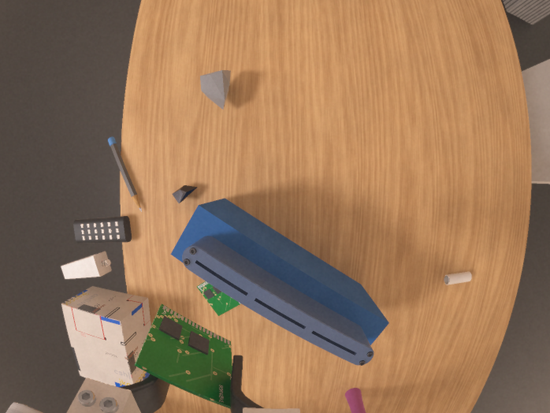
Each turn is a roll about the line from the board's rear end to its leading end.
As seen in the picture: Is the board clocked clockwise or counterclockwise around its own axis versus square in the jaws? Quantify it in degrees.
30.6° clockwise
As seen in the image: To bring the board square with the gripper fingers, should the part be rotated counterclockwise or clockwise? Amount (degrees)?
30.6° counterclockwise
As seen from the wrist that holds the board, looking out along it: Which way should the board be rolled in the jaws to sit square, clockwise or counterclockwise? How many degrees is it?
30.6° counterclockwise
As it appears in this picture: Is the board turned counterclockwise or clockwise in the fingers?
Clockwise
